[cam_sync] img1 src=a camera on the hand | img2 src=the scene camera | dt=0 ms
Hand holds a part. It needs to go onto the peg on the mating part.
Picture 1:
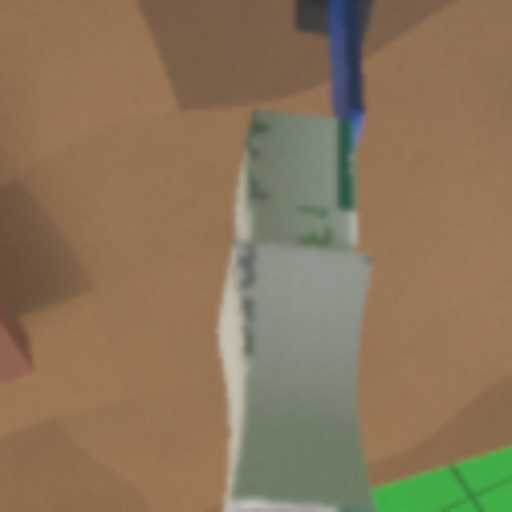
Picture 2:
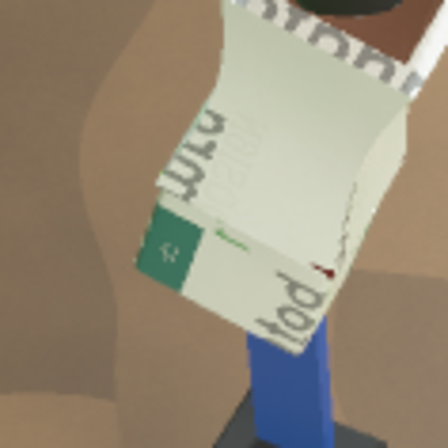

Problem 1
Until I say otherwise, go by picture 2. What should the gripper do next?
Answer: Tilt the part's rear end 14° left and 7° to the far side, pivoting on its leading end. Move the part 4 mm right and 6 mm to the far side. Then push it straight on.
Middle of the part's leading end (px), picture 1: (292, 165)
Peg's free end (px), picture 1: (349, 143)
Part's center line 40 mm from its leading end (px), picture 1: (291, 489)
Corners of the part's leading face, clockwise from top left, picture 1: (252, 105), (355, 118), (328, 218), (234, 208)
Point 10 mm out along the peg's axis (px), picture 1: (352, 199)
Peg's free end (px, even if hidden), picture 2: (279, 249)
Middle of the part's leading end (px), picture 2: (241, 268)
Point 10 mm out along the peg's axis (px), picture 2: (273, 183)
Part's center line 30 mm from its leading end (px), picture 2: (313, 88)
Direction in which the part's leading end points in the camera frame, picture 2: [-0.15, 0.45, 0.88]
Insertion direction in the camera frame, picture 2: [0.11, 0.55, 0.83]
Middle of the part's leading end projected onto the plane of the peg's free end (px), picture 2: (245, 304)
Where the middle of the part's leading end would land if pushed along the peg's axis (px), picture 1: (292, 134)
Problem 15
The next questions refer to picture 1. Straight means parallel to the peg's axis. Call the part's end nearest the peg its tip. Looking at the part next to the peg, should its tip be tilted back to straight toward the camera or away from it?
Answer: Its tip should be tilted back away from the camera.
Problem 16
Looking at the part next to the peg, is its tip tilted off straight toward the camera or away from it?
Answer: Its tip is tilted off toward the camera.
